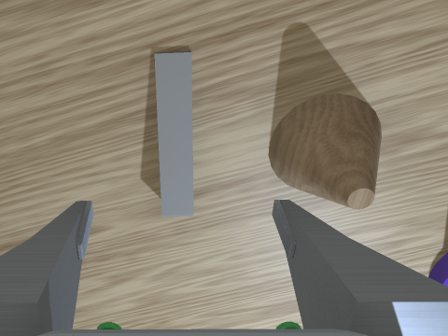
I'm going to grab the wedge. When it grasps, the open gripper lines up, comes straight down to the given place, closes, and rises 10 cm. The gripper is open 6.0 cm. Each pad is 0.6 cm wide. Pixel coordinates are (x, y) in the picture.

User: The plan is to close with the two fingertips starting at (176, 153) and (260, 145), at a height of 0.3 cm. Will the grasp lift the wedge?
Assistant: No
